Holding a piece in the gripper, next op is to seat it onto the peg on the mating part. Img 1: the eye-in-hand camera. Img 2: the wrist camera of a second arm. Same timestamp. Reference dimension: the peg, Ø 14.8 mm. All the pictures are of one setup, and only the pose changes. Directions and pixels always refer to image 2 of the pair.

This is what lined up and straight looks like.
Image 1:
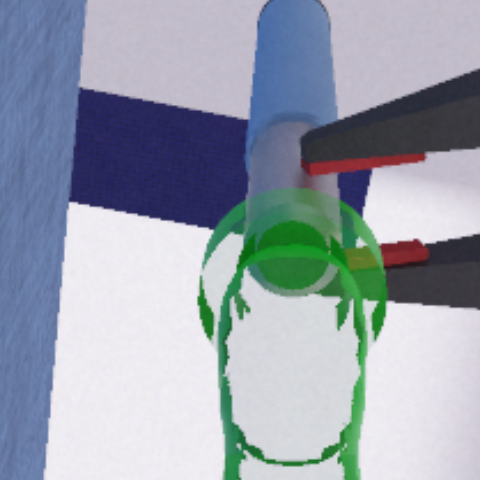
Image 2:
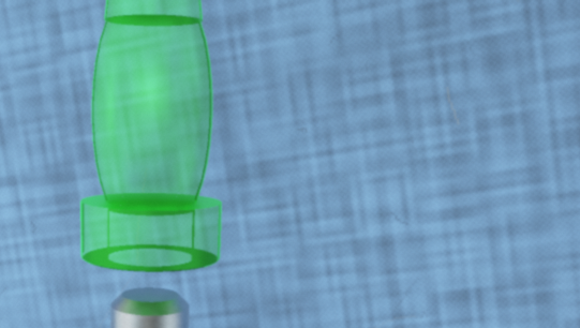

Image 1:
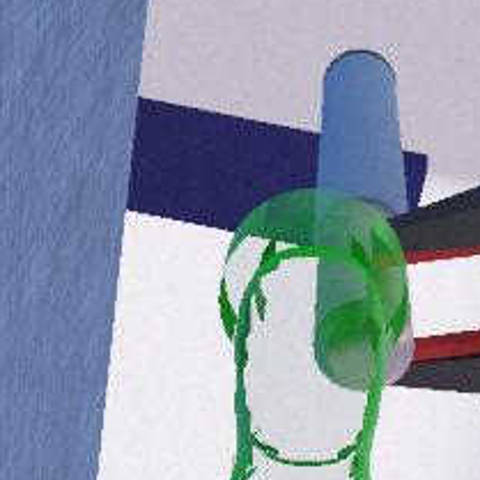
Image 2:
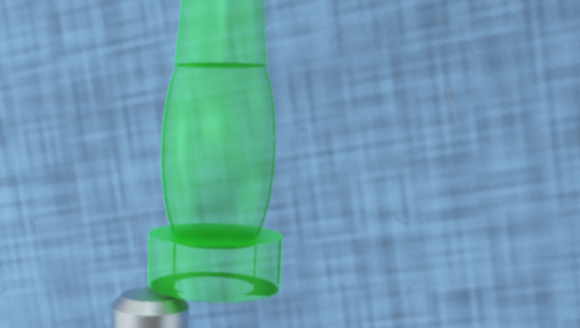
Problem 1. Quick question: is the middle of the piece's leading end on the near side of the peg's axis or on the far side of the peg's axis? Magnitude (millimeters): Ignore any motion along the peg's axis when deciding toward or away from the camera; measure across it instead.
7.1 mm to the far side
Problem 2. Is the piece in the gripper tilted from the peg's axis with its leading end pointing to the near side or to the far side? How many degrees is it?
0.0 deg
